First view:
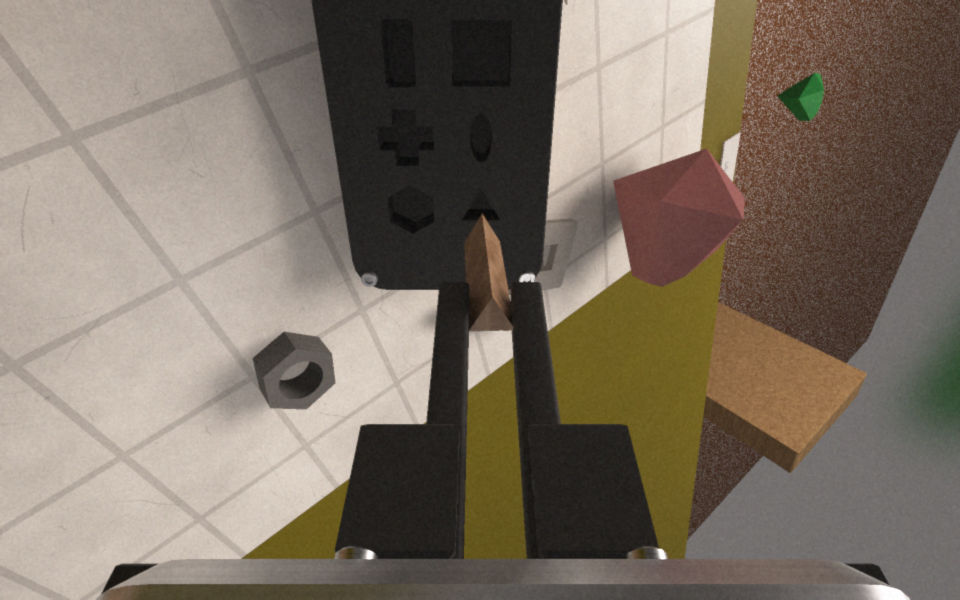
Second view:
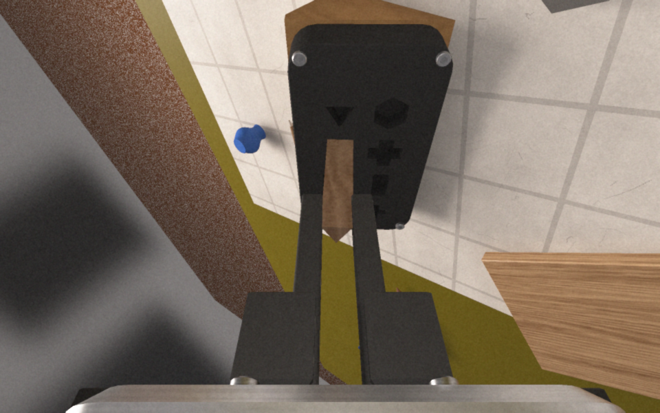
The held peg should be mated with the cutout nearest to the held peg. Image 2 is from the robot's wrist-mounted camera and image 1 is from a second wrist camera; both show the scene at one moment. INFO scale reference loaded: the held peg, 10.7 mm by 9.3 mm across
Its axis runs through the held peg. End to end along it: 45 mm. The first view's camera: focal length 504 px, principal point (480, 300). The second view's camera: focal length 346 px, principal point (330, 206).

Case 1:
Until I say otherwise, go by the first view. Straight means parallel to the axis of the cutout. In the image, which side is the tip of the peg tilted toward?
Left
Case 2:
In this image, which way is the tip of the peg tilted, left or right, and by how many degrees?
Left, 2 degrees
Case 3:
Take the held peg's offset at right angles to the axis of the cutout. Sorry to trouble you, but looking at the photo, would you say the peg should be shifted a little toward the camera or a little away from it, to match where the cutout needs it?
away
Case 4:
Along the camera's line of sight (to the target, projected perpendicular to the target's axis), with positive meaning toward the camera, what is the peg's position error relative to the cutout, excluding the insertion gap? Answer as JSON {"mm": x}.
{"mm": 1.3}
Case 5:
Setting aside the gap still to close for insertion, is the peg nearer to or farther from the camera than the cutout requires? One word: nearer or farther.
nearer
